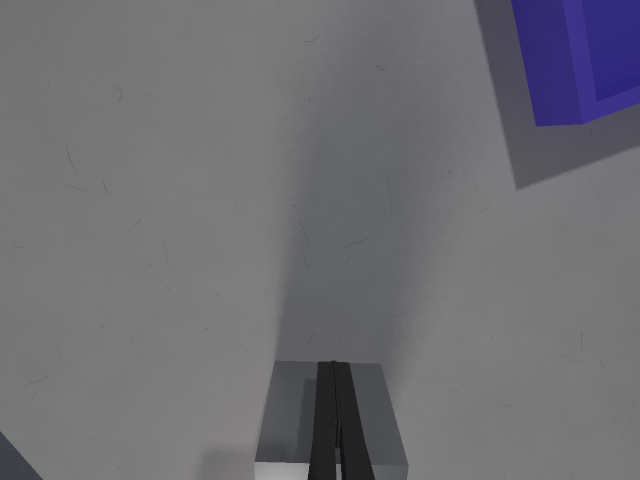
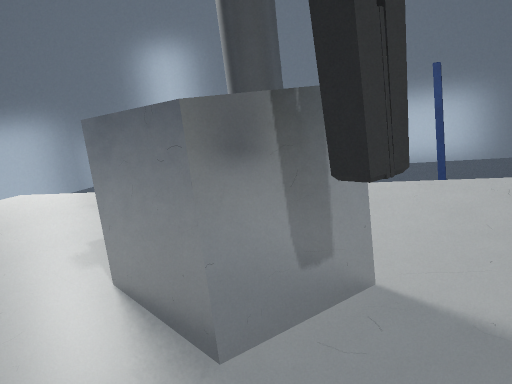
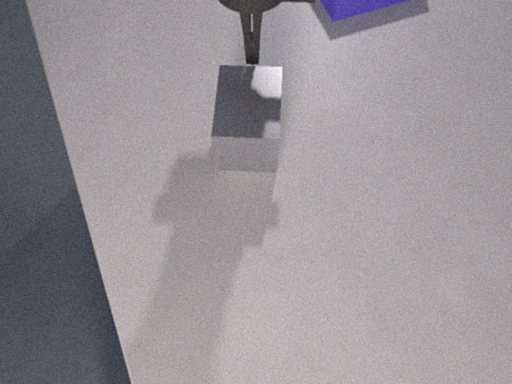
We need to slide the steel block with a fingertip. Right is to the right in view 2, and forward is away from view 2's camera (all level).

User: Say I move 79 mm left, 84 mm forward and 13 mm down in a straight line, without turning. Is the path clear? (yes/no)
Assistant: no
